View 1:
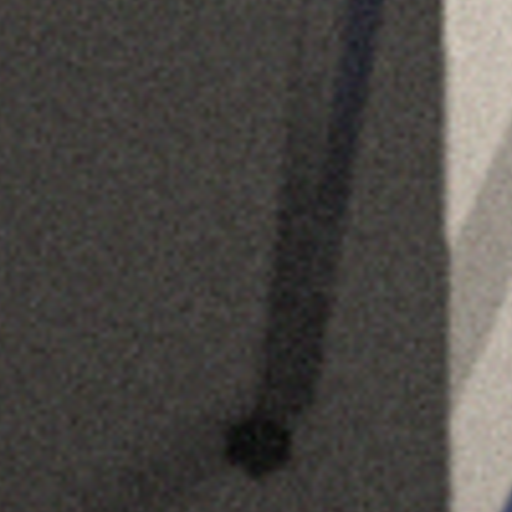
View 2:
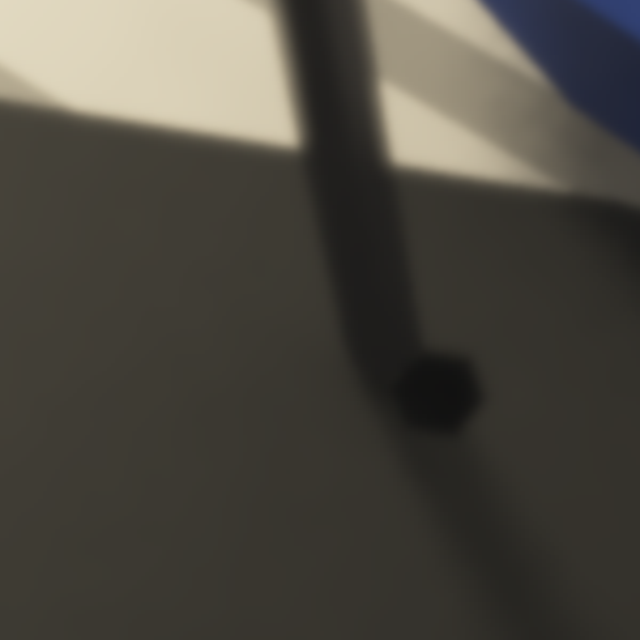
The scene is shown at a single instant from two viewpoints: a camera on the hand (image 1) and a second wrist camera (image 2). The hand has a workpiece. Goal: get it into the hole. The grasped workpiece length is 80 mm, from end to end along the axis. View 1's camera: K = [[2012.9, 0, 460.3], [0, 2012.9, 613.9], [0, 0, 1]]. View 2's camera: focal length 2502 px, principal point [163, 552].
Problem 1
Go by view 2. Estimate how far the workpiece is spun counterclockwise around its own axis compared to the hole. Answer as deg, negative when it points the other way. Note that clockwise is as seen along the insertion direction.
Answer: 0
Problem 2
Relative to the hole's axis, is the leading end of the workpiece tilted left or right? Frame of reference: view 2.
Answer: right
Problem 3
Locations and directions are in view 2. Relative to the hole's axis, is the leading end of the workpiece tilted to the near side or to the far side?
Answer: near side
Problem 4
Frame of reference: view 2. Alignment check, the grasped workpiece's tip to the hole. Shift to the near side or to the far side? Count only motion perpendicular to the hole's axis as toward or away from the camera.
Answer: near side
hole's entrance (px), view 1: [258, 444]
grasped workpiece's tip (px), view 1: [285, 394]
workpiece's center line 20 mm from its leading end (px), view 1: [318, 167]
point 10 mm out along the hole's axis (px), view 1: [249, 377]
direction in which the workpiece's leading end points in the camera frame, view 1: [-0.15, 0.43, 0.89]
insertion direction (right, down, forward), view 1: [-0.05, 0.25, 0.97]
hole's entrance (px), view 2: [438, 391]
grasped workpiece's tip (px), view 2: [383, 346]
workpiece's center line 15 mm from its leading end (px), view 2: [344, 144]
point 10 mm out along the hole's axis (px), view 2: [461, 295]
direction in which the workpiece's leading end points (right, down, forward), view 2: [0.18, 0.45, 0.88]
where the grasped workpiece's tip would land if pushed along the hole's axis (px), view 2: [382, 350]
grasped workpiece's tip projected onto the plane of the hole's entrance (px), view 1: [285, 397]
